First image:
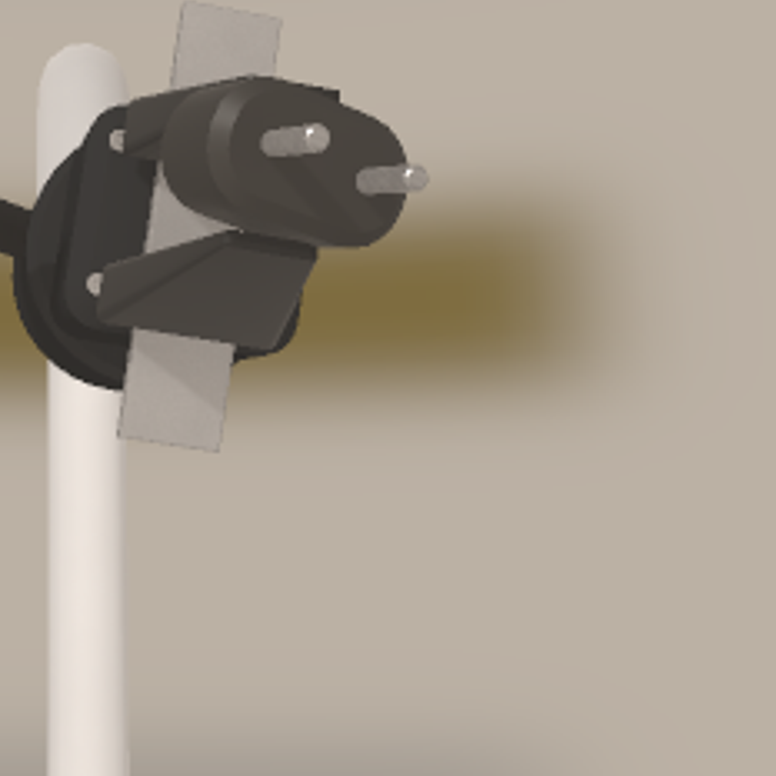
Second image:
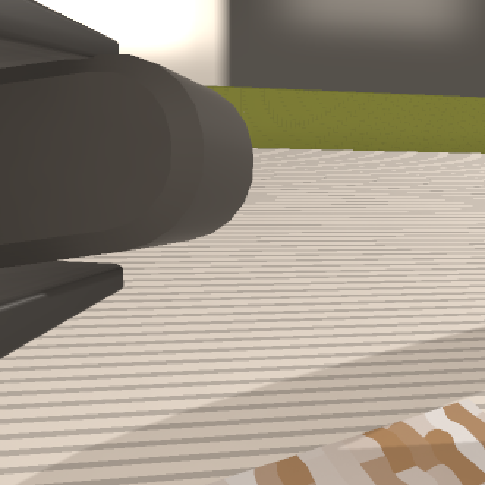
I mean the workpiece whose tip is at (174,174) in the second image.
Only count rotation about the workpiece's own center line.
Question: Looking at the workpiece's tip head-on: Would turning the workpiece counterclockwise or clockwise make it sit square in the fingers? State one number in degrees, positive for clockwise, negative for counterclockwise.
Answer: -7
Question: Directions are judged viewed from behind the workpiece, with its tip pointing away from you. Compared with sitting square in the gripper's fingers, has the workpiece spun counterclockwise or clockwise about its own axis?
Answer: counterclockwise
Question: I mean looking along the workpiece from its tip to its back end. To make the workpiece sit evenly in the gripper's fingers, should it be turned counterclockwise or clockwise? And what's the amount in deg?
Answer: 7 degrees counterclockwise
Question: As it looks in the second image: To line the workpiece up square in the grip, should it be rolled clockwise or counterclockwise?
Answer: clockwise
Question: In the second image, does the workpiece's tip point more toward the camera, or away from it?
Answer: away
